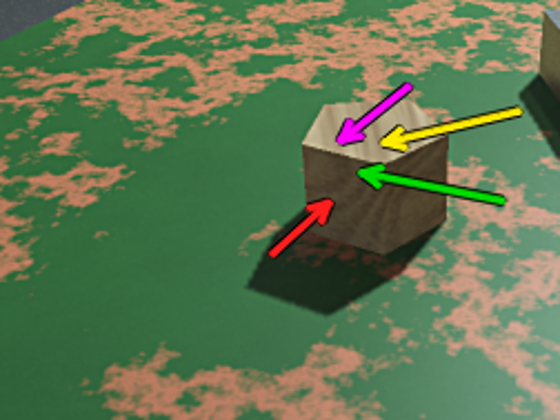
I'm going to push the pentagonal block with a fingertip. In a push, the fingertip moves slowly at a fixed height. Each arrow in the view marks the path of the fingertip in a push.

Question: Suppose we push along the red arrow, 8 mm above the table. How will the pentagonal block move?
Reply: It slides, and turns clockwise by about 35° (seen from above).
